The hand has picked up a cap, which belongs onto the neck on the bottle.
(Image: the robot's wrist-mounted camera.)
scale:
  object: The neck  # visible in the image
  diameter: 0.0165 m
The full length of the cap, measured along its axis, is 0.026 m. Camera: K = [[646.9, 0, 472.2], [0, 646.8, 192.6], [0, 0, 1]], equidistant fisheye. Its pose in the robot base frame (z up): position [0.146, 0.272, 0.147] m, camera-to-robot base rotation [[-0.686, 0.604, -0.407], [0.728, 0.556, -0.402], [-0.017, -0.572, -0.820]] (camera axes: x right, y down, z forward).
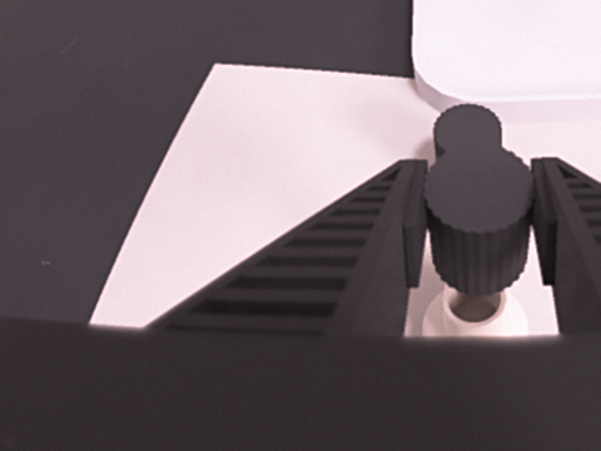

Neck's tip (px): (474, 298)
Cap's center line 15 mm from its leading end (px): (479, 217)
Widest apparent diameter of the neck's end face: 66 px
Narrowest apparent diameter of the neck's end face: 59 px
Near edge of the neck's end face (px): (474, 328)
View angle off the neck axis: 26 degrees
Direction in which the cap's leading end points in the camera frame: [0.01, 0.59, 0.81]
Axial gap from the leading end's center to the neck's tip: 16.0 mm
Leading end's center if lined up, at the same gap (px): (473, 267)
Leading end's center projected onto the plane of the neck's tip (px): (480, 284)
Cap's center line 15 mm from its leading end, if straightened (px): (479, 218)
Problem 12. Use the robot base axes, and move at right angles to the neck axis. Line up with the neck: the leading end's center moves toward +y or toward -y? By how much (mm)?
1.4 mm +y
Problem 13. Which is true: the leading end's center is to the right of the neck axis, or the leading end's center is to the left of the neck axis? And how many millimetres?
1.6 mm right
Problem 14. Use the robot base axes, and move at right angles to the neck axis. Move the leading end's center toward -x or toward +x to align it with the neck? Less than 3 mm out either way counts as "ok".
+x
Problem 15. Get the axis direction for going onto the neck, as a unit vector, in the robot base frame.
[0.00, 0.00, -1.00]
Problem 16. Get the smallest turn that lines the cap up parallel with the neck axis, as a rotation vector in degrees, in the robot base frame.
[-1, 1, 0]
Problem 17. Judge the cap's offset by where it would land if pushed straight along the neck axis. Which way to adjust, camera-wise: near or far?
Near.
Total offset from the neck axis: 4.1 mm
